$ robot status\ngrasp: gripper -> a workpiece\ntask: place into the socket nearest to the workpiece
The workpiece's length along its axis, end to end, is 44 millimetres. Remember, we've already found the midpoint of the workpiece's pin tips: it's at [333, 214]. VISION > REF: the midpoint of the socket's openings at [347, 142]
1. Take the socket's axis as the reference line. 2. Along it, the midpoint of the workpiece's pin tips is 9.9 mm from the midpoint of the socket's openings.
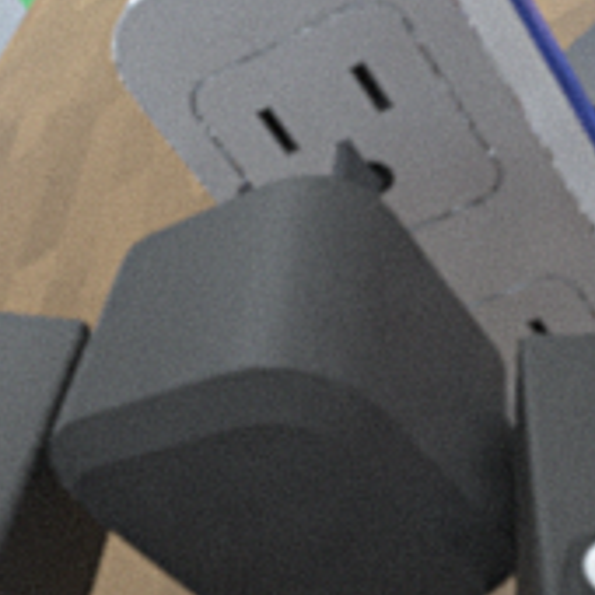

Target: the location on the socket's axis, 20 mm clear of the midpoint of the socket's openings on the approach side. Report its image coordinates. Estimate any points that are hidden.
[331, 253]

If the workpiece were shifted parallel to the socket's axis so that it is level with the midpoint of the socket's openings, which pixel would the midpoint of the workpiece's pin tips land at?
[341, 162]

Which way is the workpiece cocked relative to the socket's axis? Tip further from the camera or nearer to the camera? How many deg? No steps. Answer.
0.0°

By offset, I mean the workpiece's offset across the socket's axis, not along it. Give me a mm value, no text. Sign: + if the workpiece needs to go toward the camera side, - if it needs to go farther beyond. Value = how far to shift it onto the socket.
3.1
